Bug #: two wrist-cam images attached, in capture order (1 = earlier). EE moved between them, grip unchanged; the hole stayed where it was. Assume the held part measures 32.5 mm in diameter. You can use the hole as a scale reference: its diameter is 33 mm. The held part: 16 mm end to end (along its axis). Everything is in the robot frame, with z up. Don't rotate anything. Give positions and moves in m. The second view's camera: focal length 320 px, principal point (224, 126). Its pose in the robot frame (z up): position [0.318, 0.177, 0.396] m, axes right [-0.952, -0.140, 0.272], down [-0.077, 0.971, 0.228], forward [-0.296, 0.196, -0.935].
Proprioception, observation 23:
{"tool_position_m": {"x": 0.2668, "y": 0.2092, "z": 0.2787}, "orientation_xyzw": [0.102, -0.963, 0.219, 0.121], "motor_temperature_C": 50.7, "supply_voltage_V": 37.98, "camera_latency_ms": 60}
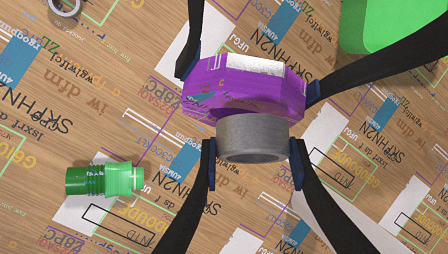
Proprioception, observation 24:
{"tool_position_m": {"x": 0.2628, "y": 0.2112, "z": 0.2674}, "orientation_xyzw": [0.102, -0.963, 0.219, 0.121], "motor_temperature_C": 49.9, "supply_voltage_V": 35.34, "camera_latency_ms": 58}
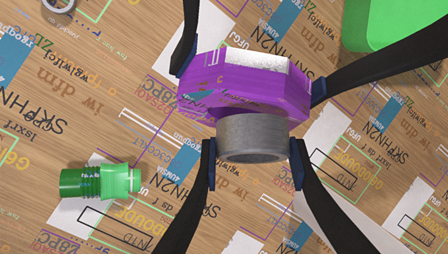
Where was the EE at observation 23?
{"x": 0.2668, "y": 0.2092, "z": 0.2787}

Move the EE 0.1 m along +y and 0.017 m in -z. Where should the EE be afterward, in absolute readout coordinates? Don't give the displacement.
{"x": 0.2628, "y": 0.3112, "z": 0.2504}

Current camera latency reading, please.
58 ms
